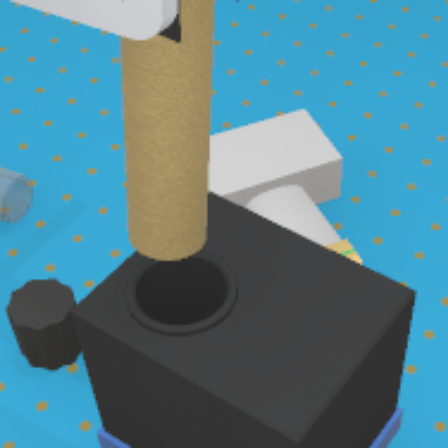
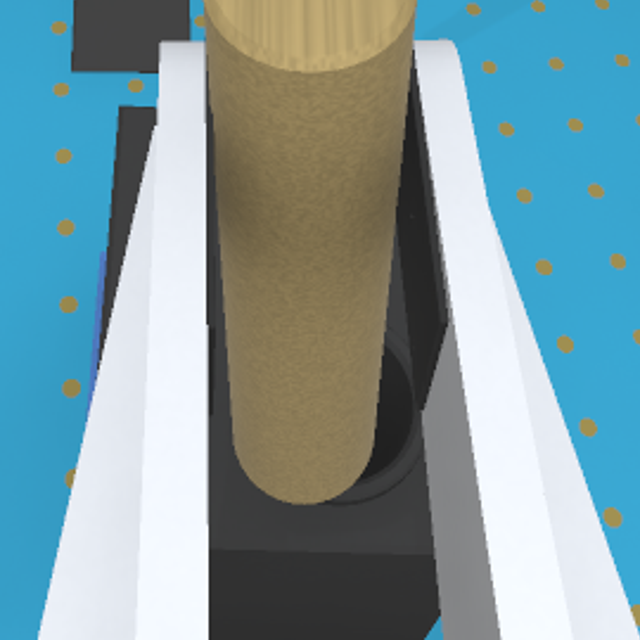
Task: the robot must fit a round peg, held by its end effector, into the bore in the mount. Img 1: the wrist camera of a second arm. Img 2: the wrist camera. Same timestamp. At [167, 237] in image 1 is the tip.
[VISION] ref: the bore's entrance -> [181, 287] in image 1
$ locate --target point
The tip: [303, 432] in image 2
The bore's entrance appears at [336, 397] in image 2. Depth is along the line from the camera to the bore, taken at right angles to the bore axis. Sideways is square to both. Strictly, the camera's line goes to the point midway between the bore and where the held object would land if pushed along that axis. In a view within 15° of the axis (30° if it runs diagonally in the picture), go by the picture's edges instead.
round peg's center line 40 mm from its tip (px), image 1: [167, 81]
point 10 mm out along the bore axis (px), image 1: [177, 257]
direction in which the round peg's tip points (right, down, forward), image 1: [-0.11, 0.70, 0.71]
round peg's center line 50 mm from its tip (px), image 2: [306, 225]
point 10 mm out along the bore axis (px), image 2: [347, 365]
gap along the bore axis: 7 mm
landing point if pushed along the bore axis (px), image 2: [295, 454]
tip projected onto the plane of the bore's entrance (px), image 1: [170, 259]
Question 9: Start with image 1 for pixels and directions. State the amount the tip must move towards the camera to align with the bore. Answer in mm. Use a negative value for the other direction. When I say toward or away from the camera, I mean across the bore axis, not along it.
9
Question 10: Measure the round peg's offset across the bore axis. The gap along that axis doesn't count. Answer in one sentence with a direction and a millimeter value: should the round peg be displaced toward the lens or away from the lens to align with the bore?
It should be displaced 9 mm toward the lens.
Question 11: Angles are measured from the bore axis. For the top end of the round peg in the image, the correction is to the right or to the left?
left
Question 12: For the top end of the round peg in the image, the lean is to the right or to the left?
right
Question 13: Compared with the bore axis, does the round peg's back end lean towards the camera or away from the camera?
away
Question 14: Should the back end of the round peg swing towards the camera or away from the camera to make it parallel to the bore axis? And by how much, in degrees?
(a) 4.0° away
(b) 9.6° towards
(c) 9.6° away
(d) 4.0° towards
d
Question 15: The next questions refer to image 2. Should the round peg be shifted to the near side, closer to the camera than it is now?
No
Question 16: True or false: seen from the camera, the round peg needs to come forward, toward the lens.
False
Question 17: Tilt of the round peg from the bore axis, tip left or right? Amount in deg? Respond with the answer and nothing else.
right, 7.0°
